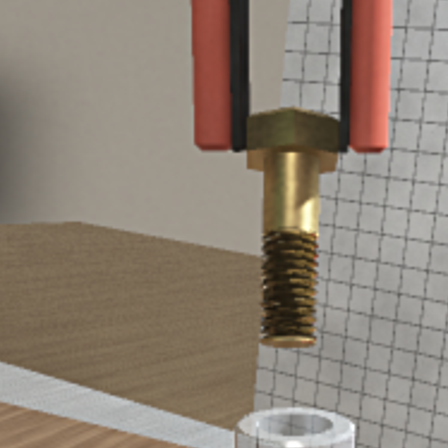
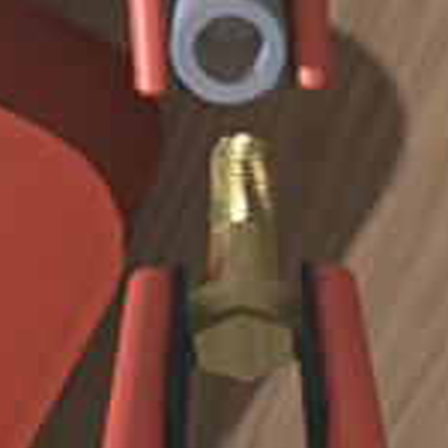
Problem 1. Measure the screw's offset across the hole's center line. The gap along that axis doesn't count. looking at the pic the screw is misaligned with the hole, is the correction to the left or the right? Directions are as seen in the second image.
to the left
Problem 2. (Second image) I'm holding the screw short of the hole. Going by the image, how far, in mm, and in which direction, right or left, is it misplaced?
1.1 mm, right
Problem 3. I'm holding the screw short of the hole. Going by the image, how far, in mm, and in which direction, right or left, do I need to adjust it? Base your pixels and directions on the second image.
1.1 mm, left
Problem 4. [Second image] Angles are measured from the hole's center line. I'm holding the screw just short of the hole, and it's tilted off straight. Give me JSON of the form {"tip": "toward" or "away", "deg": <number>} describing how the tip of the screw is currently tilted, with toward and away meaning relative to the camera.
{"tip": "toward", "deg": 21}
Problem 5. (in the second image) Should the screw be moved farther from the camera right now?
No
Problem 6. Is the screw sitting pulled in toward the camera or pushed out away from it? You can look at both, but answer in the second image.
Pushed out away from the camera, 8.8 mm.
